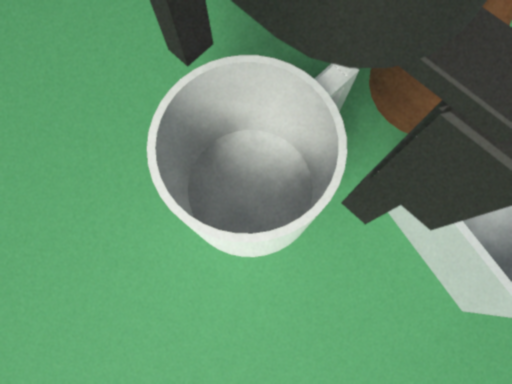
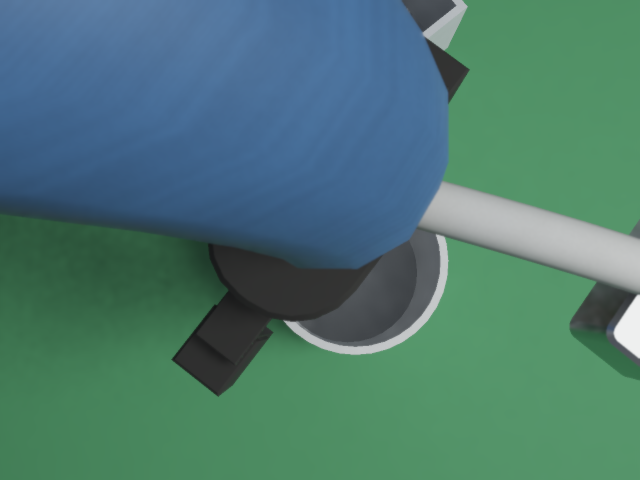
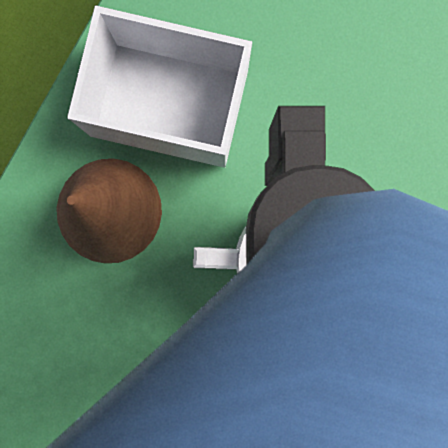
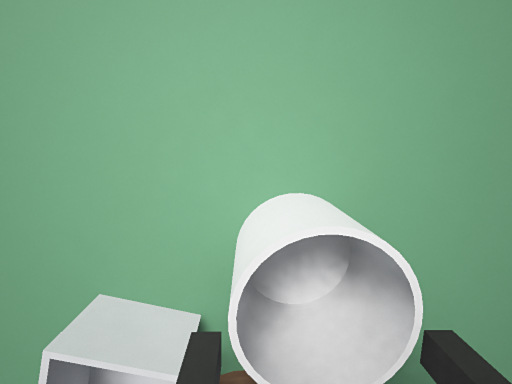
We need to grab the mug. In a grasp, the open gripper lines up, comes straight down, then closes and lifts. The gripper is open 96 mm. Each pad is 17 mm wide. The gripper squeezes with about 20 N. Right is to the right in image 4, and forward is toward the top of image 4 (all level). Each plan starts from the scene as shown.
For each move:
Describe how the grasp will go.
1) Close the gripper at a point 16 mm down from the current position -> It's held firmly, and lifts cleanly.
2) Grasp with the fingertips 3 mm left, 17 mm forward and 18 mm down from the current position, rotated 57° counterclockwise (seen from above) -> It's held firmly, and lifts cleanly.
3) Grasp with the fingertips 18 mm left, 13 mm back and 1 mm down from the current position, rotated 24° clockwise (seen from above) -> It slips out as the fingers close.
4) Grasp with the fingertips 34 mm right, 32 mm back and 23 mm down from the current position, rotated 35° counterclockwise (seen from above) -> A finger catches its edge, and pushes it aside.
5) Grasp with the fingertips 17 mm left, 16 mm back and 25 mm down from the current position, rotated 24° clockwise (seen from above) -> It's held firmly, and lifts cleanly.
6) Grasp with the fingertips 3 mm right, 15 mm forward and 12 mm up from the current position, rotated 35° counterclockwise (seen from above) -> The fingers miss it, and close on air.
